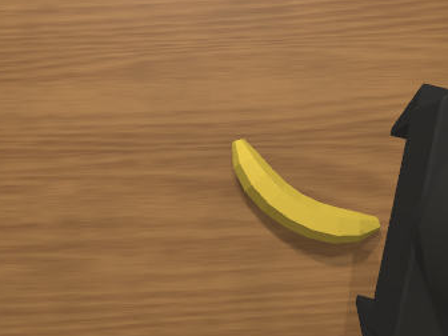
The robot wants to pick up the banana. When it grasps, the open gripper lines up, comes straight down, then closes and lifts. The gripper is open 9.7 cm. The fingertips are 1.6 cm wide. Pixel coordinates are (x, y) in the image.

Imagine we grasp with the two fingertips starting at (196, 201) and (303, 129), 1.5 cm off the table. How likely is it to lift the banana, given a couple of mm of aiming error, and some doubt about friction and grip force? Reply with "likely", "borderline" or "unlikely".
borderline
